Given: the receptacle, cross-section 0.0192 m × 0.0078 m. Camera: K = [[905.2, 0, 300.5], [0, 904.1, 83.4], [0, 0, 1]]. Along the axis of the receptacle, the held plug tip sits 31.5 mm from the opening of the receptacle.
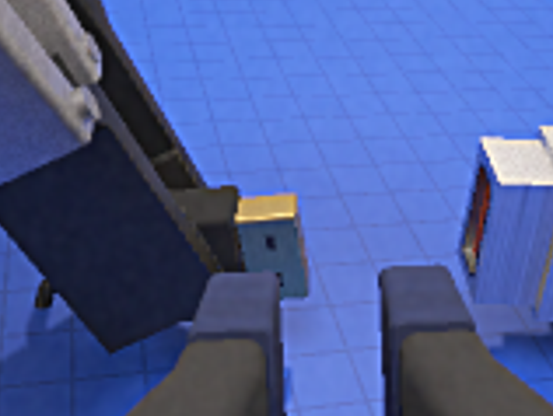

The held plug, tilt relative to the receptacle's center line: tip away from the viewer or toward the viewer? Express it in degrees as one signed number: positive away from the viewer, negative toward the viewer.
-12
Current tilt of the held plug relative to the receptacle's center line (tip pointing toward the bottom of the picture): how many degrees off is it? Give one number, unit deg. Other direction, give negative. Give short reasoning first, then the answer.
Tip at (302, 245)
10 mm back along its center line: (247, 250)
If it were straight, that would be at (246, 243)
The difference has a component of 7.1 px toward the bottom of the picture
At about 5.73 px/mm, that's 7.1 / 5.73 = 1.2 mm
Its back end leans asin(1.2 / 10) = 7° that way, so its tip points toward the top of the picture
Answer: -7
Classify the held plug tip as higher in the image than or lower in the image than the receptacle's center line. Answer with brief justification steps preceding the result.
Tip at (302, 245), receptacle at (476, 220)
Gap along the axis ≈ 31.5 mm
Pushed straight in, it lands at (476, 251)
Its miss has a component of 31.0 px toward the bottom of the picture
Scale that way ≈ 5.6 px/mm
Offset = 31.0 / 5.6 = 5.5 mm
Answer: lower
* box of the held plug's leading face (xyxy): [294, 190, 310, 299]
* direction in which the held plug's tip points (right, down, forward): [0.99, -0.11, -0.09]
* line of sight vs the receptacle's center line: 74 degrees
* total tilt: 14 degrees
